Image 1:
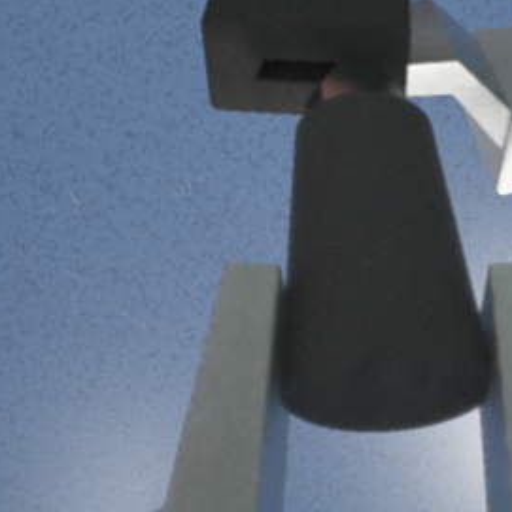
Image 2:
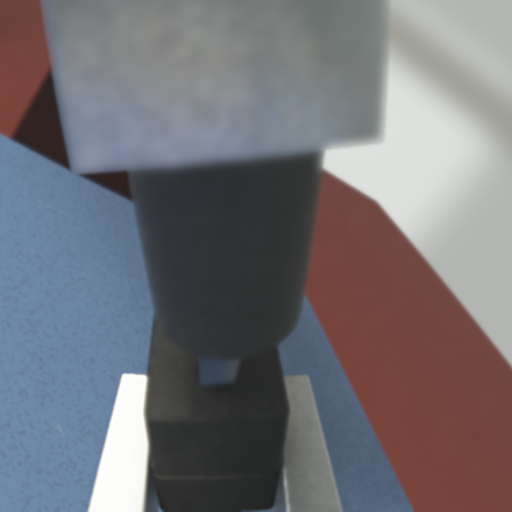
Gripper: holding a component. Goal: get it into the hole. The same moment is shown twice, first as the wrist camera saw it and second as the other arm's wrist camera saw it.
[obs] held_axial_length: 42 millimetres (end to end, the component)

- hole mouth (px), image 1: x=305, y=72
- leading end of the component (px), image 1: x=358, y=70
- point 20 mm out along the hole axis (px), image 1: x=291, y=196
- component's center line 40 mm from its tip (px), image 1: x=387, y=372
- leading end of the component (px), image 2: x=229, y=371
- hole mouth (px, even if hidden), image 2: x=213, y=340
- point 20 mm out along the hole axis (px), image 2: x=212, y=197
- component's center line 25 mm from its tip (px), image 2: x=226, y=179
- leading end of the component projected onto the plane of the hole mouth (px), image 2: x=229, y=377
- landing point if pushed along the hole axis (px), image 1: x=358, y=64

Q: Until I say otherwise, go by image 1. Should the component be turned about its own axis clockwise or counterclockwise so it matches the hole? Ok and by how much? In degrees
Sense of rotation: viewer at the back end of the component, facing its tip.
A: counterclockwise, 14°

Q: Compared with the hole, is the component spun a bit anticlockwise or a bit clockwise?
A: clockwise

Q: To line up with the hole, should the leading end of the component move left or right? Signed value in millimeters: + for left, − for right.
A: 6.3

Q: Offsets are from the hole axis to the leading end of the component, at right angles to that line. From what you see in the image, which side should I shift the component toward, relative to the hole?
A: The left

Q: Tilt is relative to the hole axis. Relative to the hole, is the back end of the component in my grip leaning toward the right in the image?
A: Yes

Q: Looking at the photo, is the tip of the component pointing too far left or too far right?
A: It's pointing too far left.

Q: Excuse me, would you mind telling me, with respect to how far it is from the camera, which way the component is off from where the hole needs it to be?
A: Too near the camera

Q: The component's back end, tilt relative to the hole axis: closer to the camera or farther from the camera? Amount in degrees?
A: farther, 1°

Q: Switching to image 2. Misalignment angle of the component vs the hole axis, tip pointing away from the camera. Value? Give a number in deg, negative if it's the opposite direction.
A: 5

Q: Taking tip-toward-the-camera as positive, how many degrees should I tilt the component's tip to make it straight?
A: 5 degrees

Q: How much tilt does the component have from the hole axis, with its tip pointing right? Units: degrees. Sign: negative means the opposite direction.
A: 1

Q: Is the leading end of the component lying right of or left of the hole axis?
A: right

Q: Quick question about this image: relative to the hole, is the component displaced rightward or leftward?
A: It's displaced rightward.
